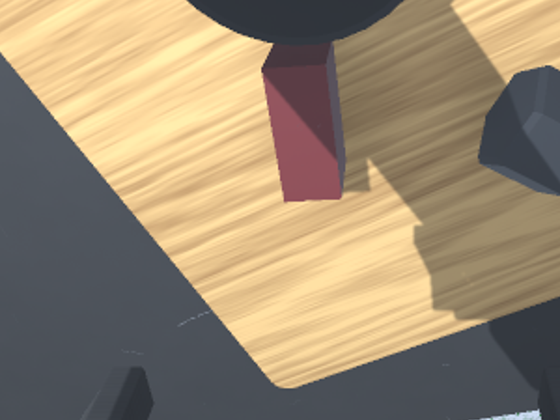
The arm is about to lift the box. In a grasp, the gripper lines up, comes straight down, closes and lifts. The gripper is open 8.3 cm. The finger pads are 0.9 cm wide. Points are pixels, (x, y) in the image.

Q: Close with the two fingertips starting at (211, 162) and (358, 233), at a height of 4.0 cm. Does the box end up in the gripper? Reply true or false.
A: false
